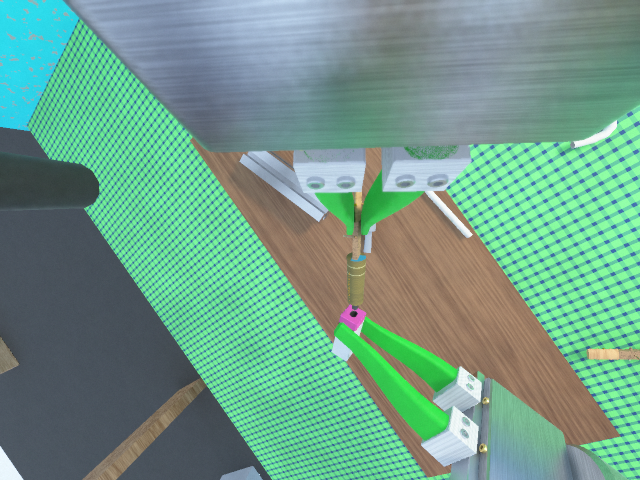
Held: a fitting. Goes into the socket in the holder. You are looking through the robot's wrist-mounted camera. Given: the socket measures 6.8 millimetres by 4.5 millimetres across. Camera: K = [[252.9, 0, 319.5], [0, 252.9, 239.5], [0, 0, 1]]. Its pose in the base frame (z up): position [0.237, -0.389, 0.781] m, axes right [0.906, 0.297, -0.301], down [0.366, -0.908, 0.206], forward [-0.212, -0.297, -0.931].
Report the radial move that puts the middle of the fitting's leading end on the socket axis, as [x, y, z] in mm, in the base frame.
[-0.1, 1.3, -5.9]

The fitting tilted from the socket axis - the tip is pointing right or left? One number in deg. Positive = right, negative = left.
11.3

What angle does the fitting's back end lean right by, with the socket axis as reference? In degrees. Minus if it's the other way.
-11.3

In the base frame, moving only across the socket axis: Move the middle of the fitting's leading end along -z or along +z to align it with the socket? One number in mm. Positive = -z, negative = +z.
6

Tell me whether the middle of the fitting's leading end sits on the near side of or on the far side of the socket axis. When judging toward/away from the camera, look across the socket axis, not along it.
Near side

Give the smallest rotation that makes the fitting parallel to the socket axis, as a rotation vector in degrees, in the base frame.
[1, 2, -11]

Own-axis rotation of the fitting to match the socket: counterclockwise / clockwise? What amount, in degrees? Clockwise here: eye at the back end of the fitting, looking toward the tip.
Hard to tell from this view: somewhere between 42.0° clockwise and 3.0° clockwise. A closer look or another angle would help.

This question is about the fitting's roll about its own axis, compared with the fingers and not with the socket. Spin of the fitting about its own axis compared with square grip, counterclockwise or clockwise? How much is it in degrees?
Unclear from this view: somewhere between 35.0° clockwise and 4.0° counterclockwise. A closer look or another angle would help.

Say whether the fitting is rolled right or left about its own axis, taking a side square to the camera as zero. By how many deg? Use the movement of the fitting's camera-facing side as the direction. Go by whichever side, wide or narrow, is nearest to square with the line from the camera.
Hard to tell from this view: probably between 46.0° left and 7.0° left. I'd look again from closer, or from another side.
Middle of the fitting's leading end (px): (355, 307)
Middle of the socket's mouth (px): (353, 313)
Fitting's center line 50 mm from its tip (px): (356, 243)
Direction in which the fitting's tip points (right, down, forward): [0.03, 0.92, 0.39]
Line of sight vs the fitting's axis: 52.1°
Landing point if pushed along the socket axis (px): (351, 319)
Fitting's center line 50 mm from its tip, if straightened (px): (371, 246)
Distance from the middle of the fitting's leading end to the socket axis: 6 mm
